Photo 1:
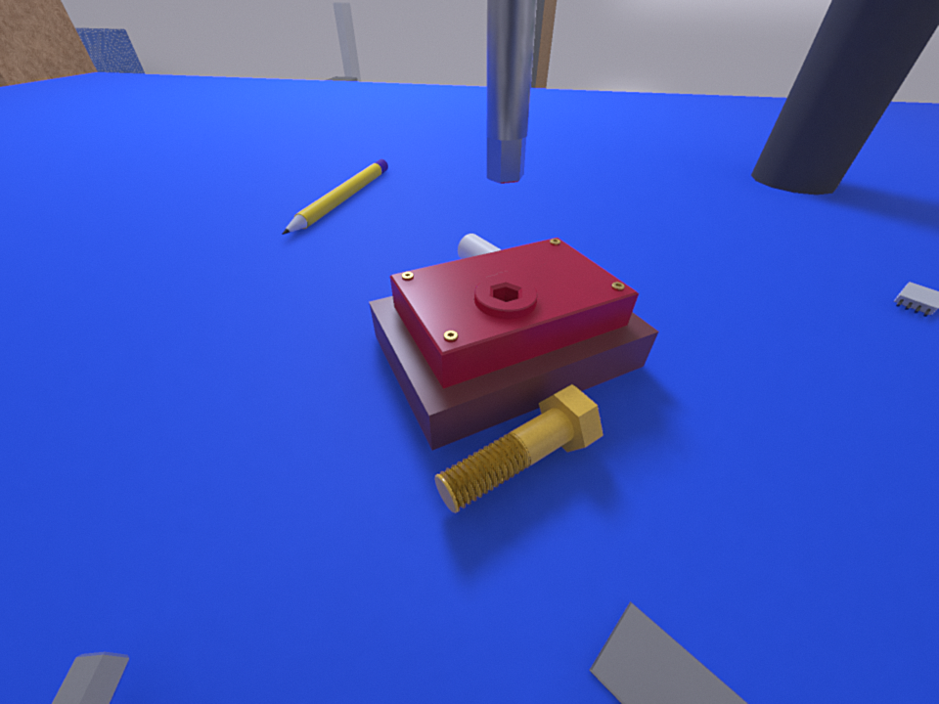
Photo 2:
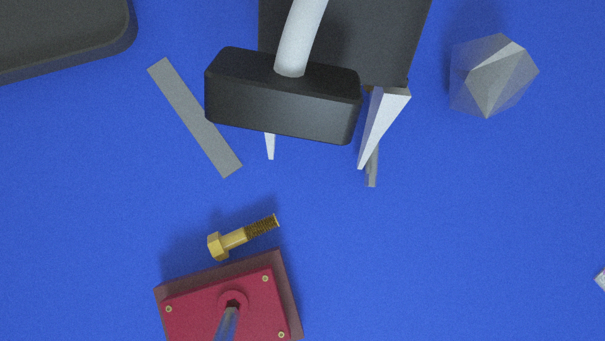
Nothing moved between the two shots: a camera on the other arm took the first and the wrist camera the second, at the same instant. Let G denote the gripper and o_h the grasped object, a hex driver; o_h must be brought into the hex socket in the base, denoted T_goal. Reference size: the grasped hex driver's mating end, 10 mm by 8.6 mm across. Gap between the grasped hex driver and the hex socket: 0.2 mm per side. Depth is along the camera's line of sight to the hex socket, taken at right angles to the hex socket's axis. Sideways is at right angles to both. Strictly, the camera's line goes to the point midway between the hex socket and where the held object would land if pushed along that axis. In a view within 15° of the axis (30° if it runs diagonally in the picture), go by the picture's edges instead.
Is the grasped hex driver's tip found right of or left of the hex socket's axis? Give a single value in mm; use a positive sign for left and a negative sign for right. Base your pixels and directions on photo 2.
-1.6
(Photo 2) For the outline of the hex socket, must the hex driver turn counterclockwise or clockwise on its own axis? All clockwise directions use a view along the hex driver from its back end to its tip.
counterclockwise
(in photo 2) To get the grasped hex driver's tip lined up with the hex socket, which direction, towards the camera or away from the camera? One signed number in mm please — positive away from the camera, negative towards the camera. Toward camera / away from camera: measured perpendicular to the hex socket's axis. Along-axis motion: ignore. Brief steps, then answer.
Photo 2: tip at (231, 314), hex socket at (232, 306)
Photo 1: tip at (505, 178), hex socket at (506, 291)
Let g be the gap along the axis, d the offset away from photo 2's camera, and s the offset to the right in photo 2
s ≈ 1.6 mm
In photo 2 it looks 3.9 mm out along the axis: 0.33 g + 0.95 d - 0.01 s = 3.9
In photo 1 it looks 28.8 mm out along the axis: 0.84 g + 0.53 d + 0.07 s = 28.8
Solving: g = 40.4 mm, d = -9.9 mm
So: 9.9
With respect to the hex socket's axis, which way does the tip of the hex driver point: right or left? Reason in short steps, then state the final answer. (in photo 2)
Tip at (231, 314)
20 mm back along its center line: (226, 329)
If it were straight, that would be at (225, 328)
The difference has a component of 1.5 px right
At about 1.99 px/mm, that's 1.5 / 1.99 = 0.8 mm
Its back end leans asin(0.8 / 20) = 2° that way, so its tip points left
So: left
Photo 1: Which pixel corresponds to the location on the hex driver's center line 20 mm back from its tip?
(508, 84)
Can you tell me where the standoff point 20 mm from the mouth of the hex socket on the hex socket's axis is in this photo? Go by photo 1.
(511, 237)
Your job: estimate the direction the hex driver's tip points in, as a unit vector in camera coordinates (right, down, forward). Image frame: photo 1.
[0.03, 0.74, 0.67]
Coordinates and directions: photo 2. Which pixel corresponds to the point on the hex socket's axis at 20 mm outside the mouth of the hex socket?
(227, 317)
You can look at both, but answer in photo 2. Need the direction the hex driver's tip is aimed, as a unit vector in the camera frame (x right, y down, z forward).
[-0.09, 0.06, 0.99]
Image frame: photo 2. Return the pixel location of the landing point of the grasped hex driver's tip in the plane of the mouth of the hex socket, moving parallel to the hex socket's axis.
(240, 293)
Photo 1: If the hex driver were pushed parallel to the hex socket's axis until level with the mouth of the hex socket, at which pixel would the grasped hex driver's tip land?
(495, 306)
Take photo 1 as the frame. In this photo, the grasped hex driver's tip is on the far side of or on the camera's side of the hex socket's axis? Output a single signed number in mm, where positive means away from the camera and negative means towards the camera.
-9.4
